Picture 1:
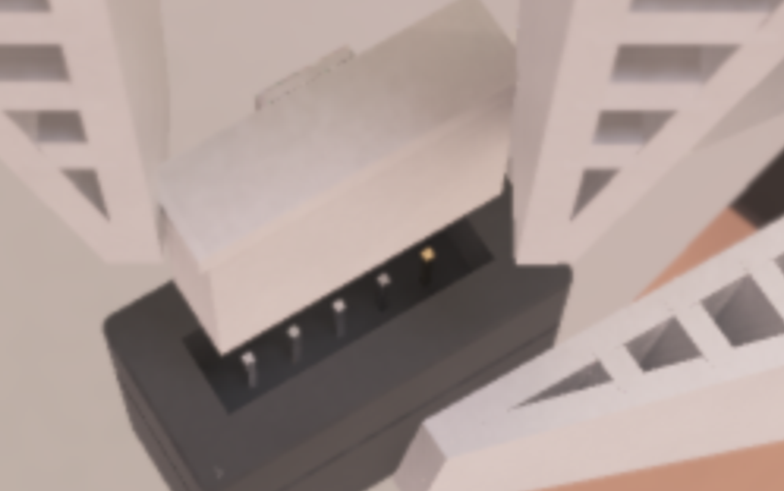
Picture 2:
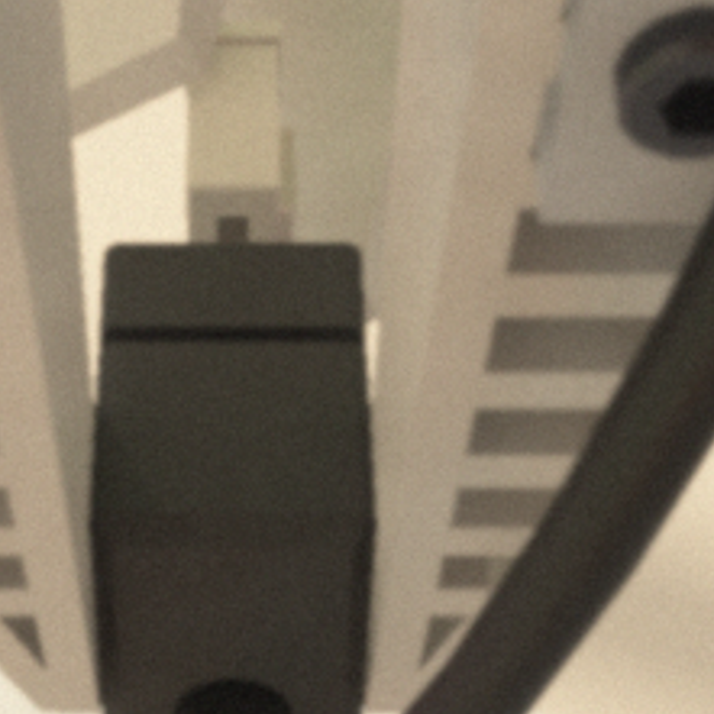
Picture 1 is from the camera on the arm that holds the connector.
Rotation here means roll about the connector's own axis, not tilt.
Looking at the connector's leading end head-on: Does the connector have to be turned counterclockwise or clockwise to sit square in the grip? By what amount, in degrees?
counterclockwise, 32°
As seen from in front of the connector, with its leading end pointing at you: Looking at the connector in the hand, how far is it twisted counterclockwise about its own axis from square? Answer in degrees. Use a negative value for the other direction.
-32
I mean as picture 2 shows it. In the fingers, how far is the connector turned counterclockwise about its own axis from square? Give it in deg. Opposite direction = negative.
-32
